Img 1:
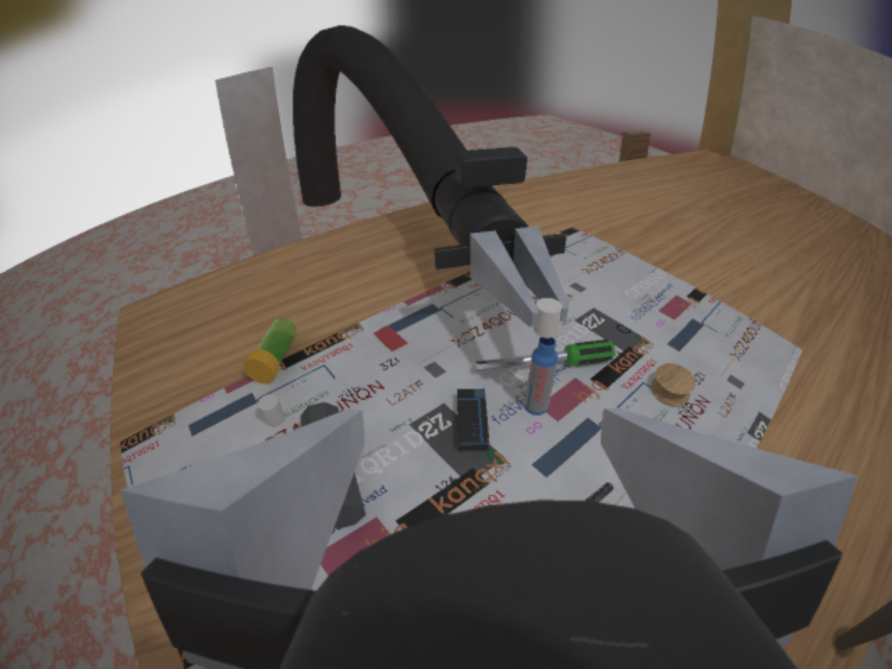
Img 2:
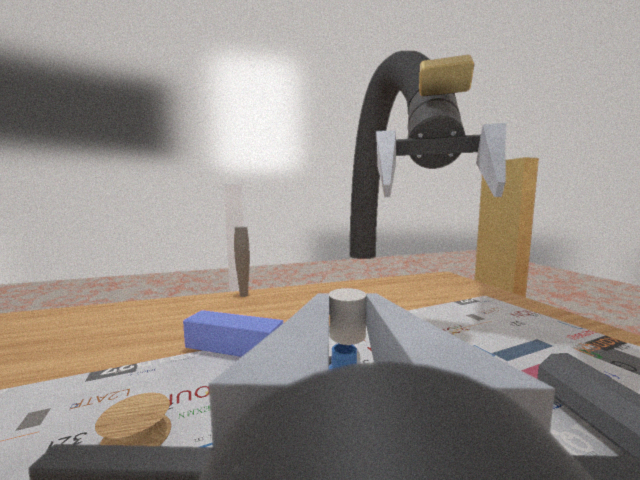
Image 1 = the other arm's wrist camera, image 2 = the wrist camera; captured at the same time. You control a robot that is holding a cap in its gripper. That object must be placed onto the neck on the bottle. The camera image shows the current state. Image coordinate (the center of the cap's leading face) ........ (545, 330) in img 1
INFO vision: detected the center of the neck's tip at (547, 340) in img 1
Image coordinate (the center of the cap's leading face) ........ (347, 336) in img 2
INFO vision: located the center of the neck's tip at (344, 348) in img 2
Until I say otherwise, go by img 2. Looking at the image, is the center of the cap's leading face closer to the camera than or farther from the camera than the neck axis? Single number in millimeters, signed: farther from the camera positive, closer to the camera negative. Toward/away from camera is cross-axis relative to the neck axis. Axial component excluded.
-2.8
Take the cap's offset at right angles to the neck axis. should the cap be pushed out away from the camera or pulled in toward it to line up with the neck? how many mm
pushed out away from the camera, 2.8 mm
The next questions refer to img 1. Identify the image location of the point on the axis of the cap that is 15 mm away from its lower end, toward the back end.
(548, 313)
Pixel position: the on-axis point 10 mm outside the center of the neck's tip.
(549, 330)
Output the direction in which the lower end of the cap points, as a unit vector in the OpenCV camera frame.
[0.02, 0.78, 0.62]
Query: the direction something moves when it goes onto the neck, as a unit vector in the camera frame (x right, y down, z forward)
[0.02, 0.77, 0.64]
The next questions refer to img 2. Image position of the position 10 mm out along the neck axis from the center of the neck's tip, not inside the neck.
(344, 329)
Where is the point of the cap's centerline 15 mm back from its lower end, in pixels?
(347, 307)
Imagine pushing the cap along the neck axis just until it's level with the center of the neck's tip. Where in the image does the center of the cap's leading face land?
(347, 351)
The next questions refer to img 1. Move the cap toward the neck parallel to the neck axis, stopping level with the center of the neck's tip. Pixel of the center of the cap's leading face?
(544, 338)
